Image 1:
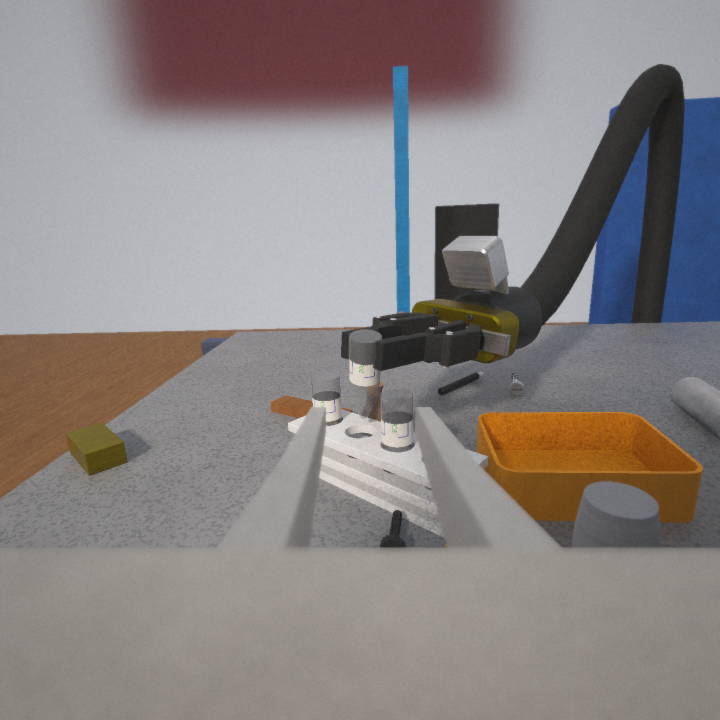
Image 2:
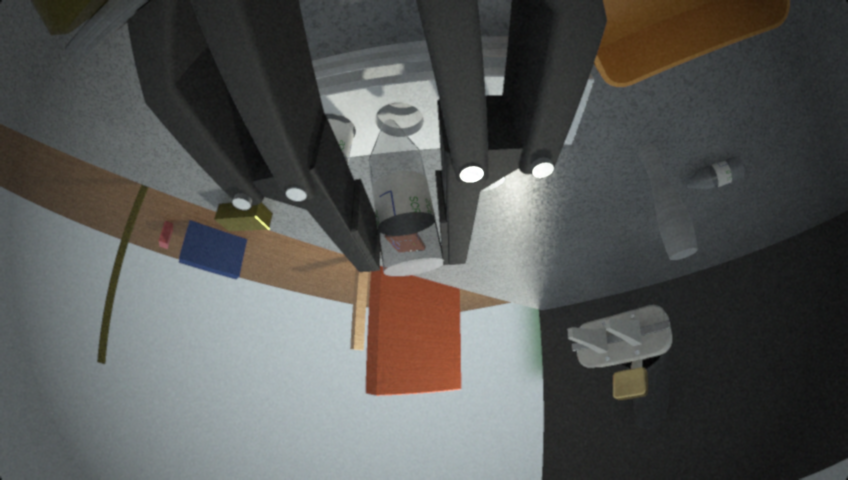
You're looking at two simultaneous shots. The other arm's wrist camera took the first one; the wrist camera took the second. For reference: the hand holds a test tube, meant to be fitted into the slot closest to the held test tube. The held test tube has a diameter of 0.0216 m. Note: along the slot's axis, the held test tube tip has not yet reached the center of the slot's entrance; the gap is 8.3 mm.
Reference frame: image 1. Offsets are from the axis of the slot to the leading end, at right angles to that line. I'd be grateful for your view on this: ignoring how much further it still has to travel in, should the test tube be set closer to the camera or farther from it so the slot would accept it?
closer
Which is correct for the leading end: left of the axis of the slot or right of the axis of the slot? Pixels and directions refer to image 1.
Right
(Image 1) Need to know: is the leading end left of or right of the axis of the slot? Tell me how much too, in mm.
Right, 3 mm
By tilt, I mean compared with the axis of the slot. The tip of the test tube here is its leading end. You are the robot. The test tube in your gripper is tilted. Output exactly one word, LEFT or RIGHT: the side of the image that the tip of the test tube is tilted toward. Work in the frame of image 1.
LEFT
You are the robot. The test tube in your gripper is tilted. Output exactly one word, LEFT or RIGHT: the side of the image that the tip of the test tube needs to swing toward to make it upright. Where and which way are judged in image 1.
RIGHT
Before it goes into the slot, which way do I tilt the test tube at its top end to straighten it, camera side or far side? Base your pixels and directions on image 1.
Far side
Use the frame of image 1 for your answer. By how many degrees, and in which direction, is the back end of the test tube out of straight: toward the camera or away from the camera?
12°, toward the camera
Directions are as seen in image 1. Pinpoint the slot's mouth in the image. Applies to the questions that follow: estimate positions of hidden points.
(360, 431)
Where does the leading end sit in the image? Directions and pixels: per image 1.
(363, 416)
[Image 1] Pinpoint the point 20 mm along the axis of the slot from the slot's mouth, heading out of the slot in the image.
(359, 405)
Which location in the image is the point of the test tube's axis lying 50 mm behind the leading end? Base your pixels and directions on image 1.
(365, 356)
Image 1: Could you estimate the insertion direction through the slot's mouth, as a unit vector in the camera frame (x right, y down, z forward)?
[0.04, 0.96, 0.28]
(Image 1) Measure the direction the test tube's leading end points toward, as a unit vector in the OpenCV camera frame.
[-0.02, 0.88, 0.47]
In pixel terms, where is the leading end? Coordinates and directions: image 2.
(389, 123)
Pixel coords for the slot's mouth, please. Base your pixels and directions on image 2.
(399, 120)
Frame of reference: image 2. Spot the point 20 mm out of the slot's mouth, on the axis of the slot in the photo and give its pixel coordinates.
(396, 152)
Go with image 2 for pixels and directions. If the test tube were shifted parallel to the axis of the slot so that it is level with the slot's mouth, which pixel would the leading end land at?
(390, 110)
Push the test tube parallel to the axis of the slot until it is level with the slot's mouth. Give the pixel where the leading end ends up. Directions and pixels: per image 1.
(363, 427)
